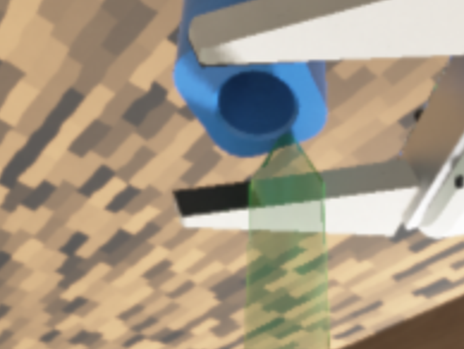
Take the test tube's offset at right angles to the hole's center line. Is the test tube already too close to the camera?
No
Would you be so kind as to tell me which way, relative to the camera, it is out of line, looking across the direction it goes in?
Away from the camera
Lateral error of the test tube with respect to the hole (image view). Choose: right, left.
Right
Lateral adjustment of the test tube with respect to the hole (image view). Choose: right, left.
Left
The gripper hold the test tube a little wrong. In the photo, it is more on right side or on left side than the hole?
Right side
